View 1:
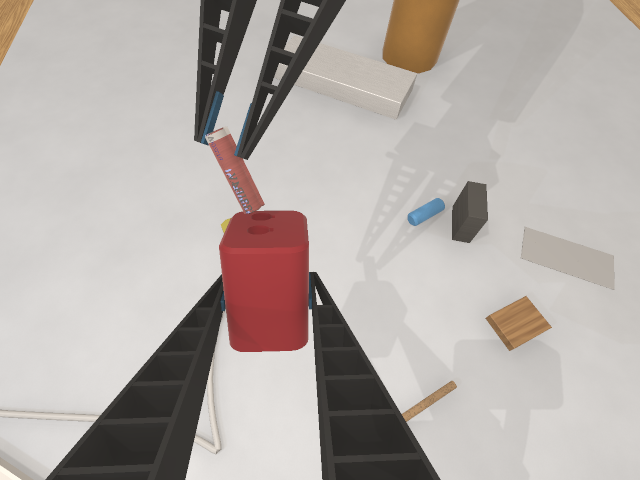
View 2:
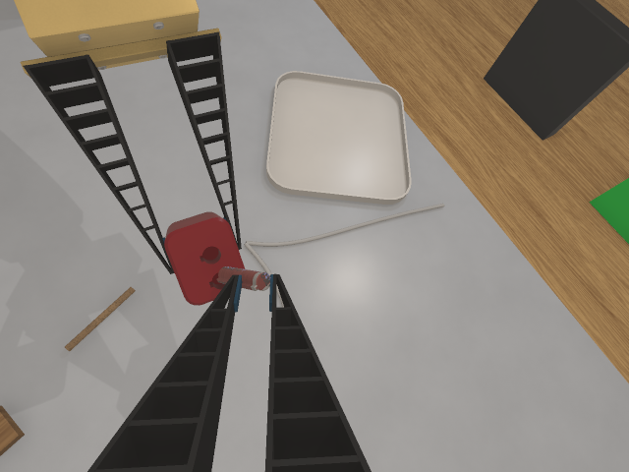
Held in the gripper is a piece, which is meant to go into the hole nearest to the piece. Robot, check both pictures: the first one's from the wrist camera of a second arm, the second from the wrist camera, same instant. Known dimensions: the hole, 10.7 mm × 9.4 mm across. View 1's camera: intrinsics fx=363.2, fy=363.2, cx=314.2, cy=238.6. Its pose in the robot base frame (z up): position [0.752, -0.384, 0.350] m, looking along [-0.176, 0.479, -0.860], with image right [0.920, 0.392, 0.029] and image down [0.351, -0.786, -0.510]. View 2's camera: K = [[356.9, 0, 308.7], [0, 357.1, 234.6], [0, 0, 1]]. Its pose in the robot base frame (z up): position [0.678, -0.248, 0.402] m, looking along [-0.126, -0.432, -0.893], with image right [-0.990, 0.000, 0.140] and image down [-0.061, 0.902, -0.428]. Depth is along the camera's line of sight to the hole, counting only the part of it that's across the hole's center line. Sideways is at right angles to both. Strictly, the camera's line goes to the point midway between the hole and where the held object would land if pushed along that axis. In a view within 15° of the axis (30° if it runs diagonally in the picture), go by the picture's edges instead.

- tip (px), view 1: (253, 209)
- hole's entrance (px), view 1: (261, 216)
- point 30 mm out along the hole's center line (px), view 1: (257, 148)
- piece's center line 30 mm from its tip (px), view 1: (220, 143)
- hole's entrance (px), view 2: (221, 280)
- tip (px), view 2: (225, 274)
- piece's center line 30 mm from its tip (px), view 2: (257, 280)
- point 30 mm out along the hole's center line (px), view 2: (228, 297)
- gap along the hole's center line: 4.6 mm
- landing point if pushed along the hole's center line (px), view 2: (224, 272)
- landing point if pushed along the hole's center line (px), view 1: (254, 219)
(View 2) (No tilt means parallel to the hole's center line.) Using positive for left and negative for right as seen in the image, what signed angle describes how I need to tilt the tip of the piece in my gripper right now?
-22.1°
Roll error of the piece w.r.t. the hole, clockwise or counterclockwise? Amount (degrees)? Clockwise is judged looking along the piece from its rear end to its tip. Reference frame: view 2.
counterclockwise, 12.2°
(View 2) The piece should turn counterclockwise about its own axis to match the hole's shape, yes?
no
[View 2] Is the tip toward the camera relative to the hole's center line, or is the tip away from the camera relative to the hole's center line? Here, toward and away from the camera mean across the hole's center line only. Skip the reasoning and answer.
toward
